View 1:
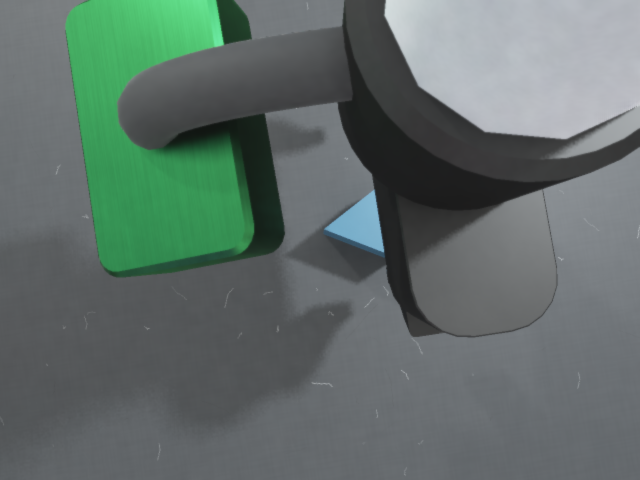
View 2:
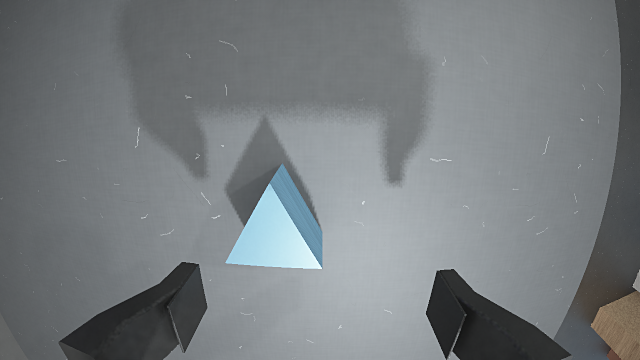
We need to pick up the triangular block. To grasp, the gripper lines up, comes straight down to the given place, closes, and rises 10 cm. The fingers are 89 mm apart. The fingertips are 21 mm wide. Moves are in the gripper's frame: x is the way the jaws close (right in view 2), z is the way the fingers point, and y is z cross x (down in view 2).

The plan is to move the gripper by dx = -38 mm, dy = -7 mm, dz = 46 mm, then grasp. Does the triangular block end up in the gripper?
Yes.

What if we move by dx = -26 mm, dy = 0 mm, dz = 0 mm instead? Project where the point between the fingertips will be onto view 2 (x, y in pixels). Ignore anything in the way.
[249, 291]

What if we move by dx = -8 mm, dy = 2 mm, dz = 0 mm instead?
[295, 298]

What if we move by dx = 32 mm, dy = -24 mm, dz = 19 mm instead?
[398, 218]

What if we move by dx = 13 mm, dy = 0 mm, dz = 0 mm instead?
[351, 296]
